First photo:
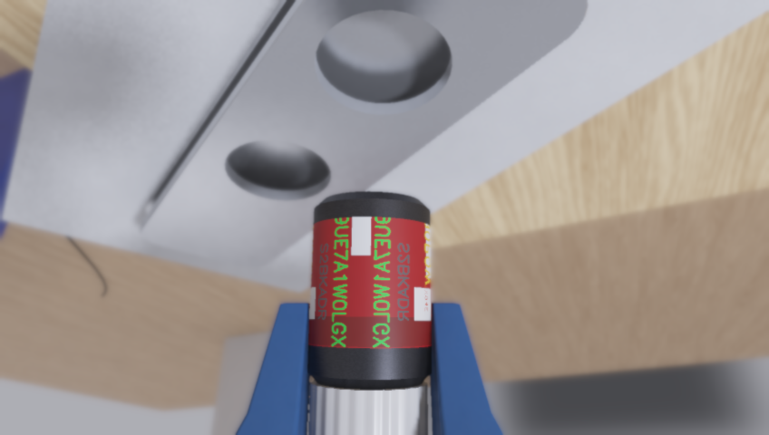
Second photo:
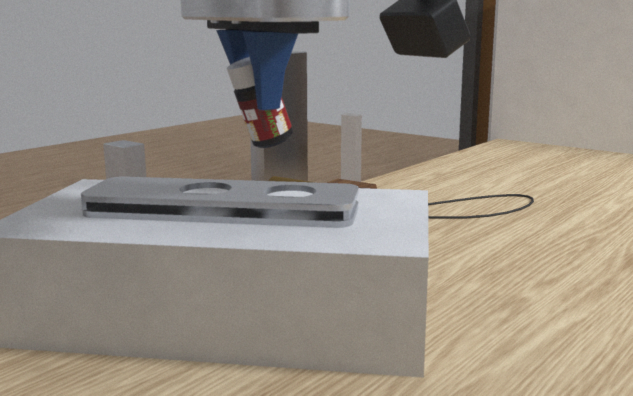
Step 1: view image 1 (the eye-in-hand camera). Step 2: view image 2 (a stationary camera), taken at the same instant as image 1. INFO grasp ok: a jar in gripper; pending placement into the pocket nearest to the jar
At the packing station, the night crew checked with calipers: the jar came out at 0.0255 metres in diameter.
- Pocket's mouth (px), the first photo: (383, 68)
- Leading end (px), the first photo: (372, 202)
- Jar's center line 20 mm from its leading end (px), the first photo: (370, 294)
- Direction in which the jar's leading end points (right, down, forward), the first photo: [0.01, -0.98, 0.19]
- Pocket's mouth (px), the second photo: (289, 191)
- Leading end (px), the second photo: (274, 140)
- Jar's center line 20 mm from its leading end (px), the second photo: (263, 109)
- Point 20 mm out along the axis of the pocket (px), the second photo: (289, 159)
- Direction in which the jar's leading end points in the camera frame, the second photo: [0.30, 0.88, 0.38]
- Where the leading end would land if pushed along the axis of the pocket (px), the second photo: (275, 191)
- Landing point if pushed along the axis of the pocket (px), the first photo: (372, 95)
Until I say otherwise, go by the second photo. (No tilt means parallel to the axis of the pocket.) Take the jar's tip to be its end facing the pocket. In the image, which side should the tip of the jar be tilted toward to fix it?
Left
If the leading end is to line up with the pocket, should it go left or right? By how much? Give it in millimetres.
9.1 mm right
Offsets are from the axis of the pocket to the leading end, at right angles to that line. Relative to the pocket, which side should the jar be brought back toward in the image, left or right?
Right
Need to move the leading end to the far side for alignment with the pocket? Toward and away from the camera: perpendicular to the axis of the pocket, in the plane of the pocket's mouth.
Yes
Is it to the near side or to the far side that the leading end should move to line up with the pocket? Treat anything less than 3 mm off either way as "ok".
ok
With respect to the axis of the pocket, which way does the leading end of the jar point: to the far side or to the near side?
Far side
